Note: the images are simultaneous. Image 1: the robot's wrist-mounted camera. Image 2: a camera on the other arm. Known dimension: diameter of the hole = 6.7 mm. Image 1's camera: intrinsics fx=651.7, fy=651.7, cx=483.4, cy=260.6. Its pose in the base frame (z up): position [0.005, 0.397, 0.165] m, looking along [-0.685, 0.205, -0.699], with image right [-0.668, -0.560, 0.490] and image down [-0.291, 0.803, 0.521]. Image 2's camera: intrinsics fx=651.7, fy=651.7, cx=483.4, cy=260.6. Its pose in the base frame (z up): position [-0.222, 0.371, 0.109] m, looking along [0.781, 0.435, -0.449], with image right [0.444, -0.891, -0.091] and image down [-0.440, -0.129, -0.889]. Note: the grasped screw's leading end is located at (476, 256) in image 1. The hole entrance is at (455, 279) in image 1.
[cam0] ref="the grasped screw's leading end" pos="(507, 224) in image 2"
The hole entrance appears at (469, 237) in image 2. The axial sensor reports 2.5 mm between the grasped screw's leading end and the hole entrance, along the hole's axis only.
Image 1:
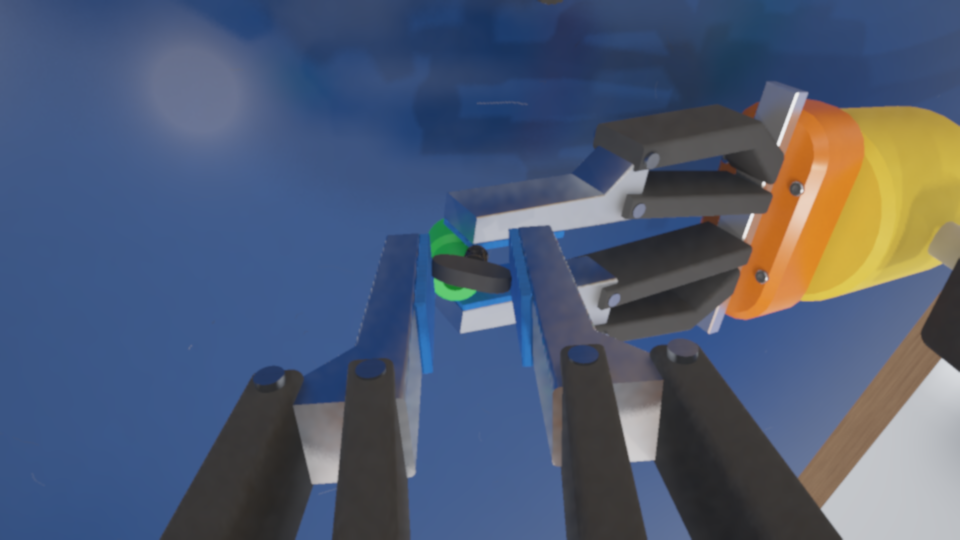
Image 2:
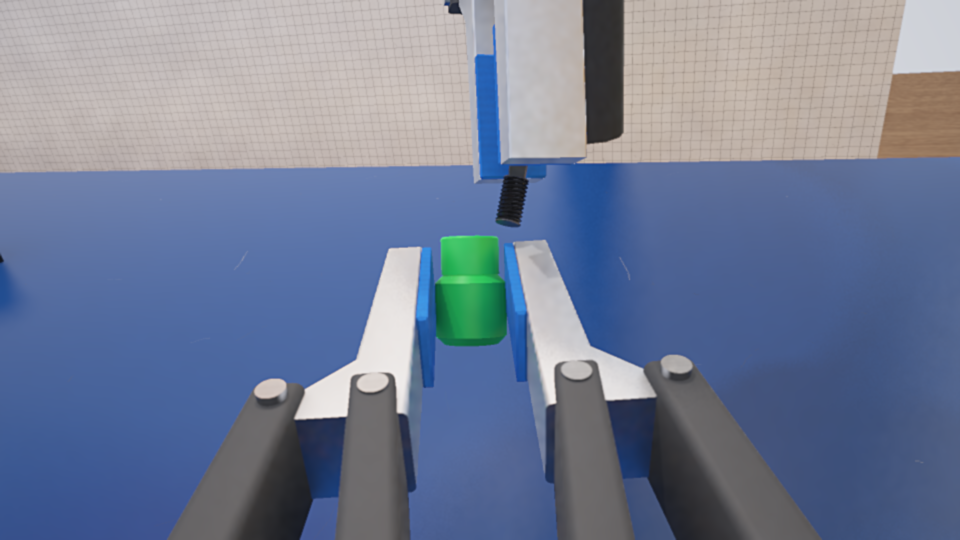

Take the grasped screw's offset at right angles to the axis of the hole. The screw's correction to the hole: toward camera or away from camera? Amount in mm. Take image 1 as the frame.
Away from camera, 8 mm.
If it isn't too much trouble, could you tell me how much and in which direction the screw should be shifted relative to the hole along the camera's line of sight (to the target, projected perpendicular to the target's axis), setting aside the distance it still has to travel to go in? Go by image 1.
8 mm away from the camera
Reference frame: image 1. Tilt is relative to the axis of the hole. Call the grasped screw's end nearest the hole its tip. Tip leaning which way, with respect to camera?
Away from the camera.
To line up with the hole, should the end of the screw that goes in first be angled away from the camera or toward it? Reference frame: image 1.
toward
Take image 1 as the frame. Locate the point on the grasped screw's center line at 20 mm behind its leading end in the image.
(470, 277)
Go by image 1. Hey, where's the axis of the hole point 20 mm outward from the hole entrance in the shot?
(455, 321)
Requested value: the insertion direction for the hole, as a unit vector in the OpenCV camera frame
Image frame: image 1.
[-0.04, -0.45, 0.89]
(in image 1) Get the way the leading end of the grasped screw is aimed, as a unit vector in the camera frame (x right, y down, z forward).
[0.06, -0.24, 0.97]
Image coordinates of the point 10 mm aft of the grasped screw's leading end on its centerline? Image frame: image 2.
(515, 181)
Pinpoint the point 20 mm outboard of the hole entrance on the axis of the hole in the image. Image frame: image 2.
(467, 149)
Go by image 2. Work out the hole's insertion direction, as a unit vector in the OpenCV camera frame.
[0.02, 1.00, -0.02]
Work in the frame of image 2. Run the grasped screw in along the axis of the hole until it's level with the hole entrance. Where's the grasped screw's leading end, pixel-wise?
(507, 235)
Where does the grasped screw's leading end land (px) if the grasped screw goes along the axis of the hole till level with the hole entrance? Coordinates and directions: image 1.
(476, 251)
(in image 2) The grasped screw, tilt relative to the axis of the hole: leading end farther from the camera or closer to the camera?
closer
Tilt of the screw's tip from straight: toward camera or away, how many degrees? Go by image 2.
Toward, 8°
